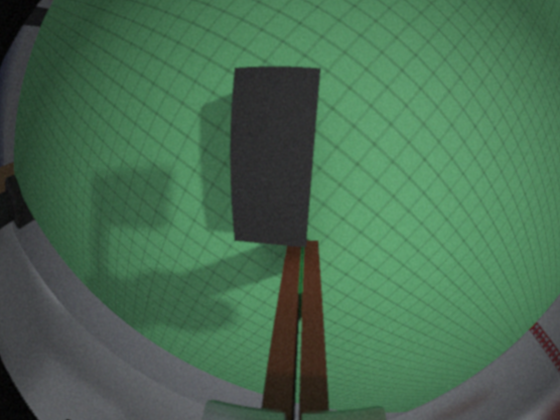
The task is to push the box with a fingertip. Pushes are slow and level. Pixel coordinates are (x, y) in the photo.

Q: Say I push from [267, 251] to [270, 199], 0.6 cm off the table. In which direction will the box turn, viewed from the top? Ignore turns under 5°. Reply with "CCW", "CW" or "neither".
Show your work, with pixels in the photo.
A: In the photo, it goes mostly up.
The center of mass is at [277, 154].
The push's line passes through the center of mass.
Pushing up, through the center of mass, slides it with almost no turn.
Answer: neither
